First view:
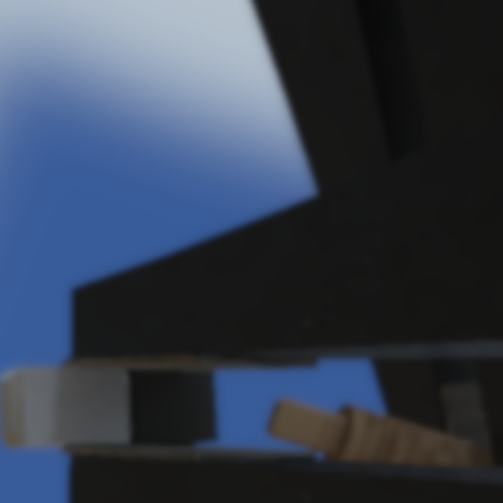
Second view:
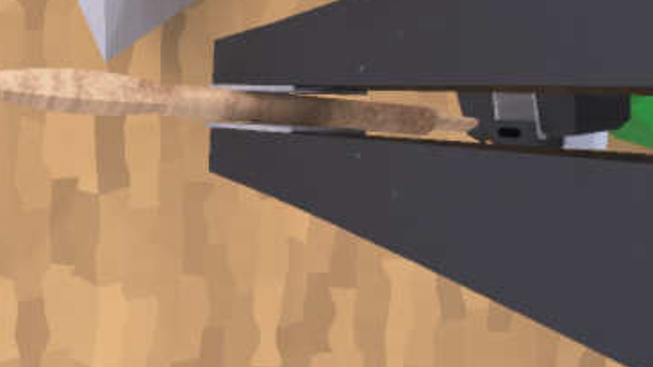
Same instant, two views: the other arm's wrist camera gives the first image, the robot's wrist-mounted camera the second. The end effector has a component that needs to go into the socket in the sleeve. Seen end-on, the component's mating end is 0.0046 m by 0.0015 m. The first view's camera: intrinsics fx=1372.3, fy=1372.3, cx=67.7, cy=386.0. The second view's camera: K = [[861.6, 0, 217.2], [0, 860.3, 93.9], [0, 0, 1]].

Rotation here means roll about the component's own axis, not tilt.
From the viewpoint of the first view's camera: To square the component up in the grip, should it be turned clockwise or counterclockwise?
counterclockwise
